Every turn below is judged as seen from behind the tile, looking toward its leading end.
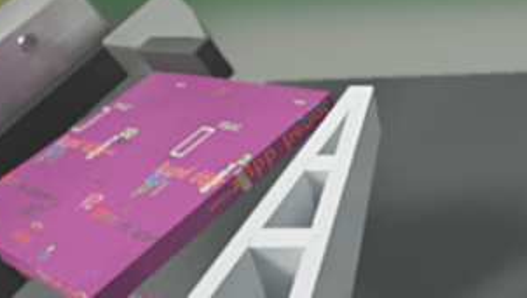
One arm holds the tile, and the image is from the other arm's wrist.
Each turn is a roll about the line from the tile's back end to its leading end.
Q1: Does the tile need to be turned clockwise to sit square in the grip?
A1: yes
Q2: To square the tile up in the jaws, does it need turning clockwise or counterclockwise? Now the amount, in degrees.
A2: 8° clockwise
